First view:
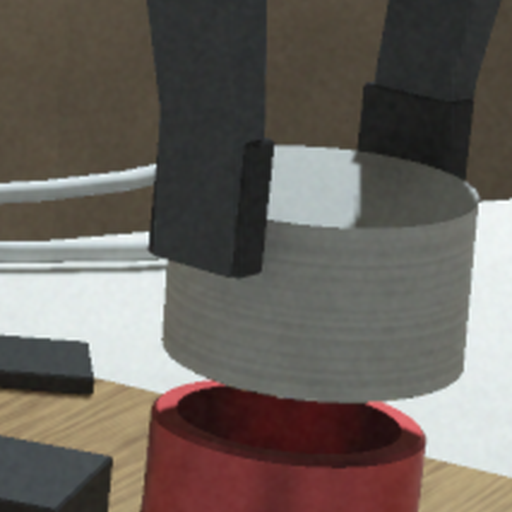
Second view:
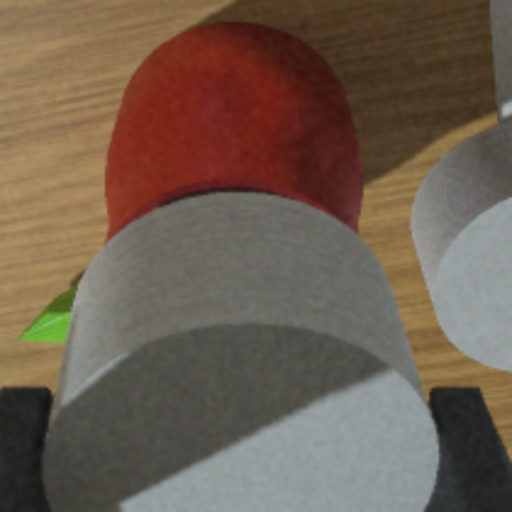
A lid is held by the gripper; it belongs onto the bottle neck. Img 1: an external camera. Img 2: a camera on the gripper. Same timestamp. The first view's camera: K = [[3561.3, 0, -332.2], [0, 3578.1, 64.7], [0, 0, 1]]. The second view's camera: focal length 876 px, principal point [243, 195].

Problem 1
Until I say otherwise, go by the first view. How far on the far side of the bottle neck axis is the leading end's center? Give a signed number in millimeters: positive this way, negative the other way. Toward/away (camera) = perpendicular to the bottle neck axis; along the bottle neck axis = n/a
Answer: -2
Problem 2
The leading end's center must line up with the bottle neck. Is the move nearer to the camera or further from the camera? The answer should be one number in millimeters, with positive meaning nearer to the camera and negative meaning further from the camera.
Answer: -2
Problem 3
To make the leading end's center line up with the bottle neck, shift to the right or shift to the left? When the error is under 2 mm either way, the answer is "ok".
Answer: Left
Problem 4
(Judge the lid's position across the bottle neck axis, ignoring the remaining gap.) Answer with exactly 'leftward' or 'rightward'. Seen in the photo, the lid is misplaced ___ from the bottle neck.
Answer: rightward
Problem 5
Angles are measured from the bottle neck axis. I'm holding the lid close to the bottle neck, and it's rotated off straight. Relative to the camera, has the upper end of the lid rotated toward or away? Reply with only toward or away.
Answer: toward
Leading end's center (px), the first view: [311, 353]
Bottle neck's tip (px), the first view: [288, 418]
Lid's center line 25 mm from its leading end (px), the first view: [323, 212]
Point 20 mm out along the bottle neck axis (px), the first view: [300, 305]
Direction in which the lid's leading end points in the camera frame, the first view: [-0.03, 0.97, 0.24]
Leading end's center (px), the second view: [234, 330]
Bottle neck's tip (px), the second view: [232, 299]
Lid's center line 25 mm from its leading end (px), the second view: [241, 451]
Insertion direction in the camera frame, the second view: [0.00, -0.51, 0.86]
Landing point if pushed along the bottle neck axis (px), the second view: [235, 282]
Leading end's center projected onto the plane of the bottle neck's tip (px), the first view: [304, 424]
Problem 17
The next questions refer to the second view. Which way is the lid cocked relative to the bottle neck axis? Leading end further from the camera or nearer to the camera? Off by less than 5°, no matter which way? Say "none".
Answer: none
